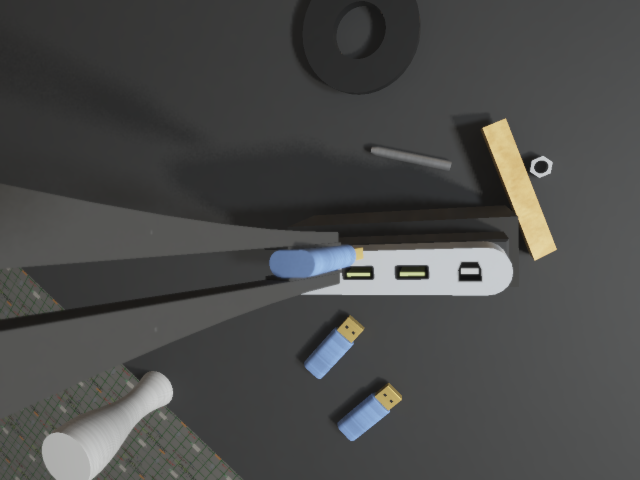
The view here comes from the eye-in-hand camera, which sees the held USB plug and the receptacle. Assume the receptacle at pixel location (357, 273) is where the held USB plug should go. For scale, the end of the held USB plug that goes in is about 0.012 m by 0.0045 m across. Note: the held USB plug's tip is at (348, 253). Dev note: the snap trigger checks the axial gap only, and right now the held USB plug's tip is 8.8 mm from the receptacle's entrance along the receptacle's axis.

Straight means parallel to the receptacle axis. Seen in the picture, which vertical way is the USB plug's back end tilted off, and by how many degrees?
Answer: Up, 8°
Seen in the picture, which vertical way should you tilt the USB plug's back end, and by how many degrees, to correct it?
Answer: Down, 8°
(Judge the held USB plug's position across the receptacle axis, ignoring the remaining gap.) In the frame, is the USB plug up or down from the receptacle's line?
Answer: It's up from the line in the frame.
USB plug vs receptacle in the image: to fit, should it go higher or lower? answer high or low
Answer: low
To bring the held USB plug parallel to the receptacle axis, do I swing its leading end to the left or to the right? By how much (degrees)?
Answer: 9 degrees left
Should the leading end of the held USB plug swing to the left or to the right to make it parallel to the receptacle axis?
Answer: left
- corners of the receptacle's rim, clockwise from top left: (342, 267), (372, 266), (373, 278), (343, 278)
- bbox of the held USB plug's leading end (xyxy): [334, 247, 363, 258]
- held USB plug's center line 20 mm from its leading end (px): (327, 257)
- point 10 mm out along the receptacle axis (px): (352, 279)
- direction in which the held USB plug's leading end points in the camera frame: [0.42, -0.03, 0.91]
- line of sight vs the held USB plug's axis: 22 degrees
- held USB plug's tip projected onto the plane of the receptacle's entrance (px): (353, 248)
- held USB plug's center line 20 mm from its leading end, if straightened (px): (335, 265)
